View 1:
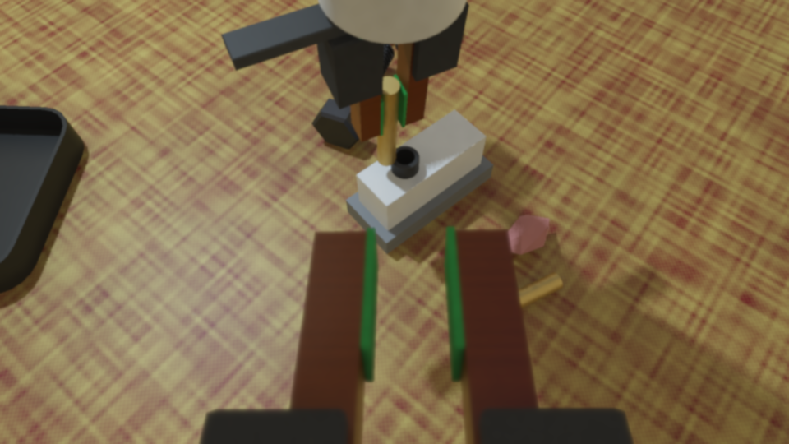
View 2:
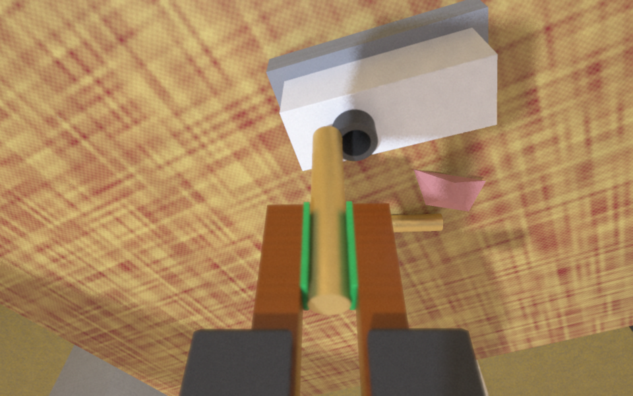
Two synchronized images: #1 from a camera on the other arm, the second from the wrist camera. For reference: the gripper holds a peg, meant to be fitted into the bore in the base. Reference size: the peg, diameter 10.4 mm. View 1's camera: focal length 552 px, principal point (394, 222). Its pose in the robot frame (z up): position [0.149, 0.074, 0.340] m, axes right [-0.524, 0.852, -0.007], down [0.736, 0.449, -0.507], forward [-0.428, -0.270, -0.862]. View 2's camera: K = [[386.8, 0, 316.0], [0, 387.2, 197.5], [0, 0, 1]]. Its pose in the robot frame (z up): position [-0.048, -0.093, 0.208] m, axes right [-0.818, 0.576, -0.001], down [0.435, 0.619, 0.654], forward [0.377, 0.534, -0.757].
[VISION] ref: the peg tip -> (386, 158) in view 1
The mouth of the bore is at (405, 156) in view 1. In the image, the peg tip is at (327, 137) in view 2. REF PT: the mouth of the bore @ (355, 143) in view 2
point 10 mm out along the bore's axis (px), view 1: (405, 145)
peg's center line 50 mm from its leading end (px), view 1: (387, 104)
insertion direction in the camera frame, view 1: [0.01, 0.51, 0.86]
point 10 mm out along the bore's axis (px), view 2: (357, 159)
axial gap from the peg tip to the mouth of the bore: 0.7 mm
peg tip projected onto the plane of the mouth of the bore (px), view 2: (327, 136)
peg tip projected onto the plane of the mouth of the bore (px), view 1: (386, 159)
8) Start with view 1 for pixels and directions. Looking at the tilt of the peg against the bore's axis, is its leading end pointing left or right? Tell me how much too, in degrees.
left, 2°
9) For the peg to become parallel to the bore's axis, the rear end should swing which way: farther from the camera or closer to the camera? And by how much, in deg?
farther, 6°
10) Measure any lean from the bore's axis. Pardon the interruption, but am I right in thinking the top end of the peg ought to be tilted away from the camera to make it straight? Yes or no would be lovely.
Yes
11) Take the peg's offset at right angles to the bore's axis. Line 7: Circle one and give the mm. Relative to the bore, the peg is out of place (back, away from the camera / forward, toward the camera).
Forward, toward the camera, 1.5 mm
